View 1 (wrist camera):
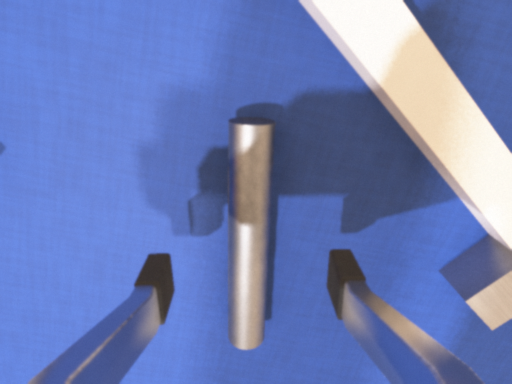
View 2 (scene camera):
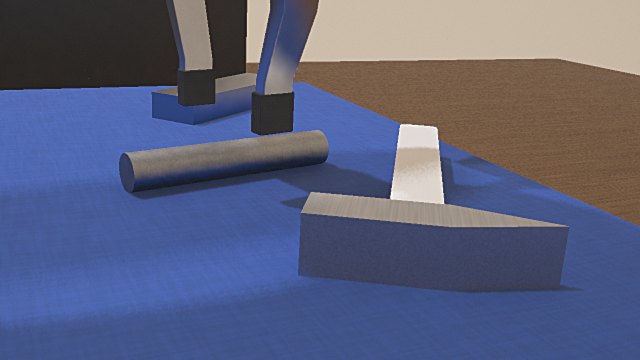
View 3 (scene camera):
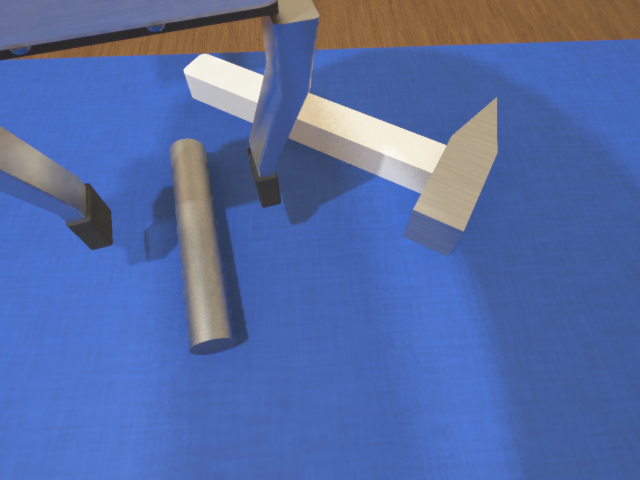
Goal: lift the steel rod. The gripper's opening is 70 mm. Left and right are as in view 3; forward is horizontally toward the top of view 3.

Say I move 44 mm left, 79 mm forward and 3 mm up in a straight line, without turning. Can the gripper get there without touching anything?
Yes
